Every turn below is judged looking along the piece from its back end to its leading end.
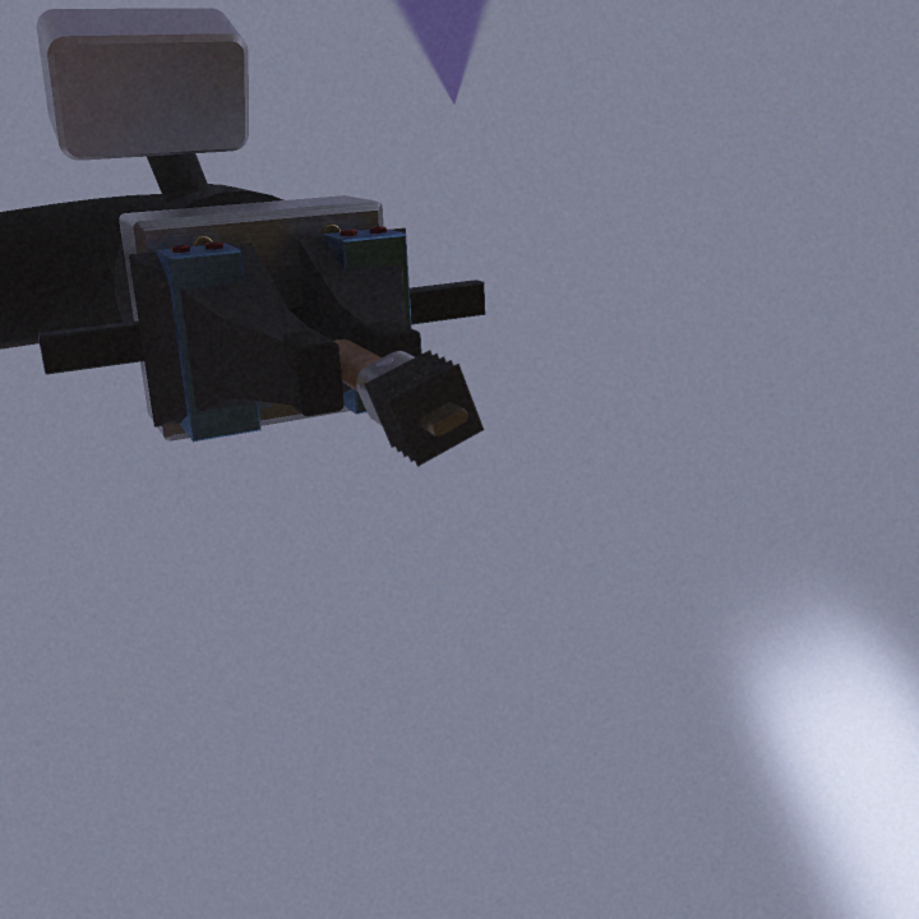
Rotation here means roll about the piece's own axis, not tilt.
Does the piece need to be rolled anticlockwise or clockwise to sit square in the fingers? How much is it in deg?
anticlockwise, 19°

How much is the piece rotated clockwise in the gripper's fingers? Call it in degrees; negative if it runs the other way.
19
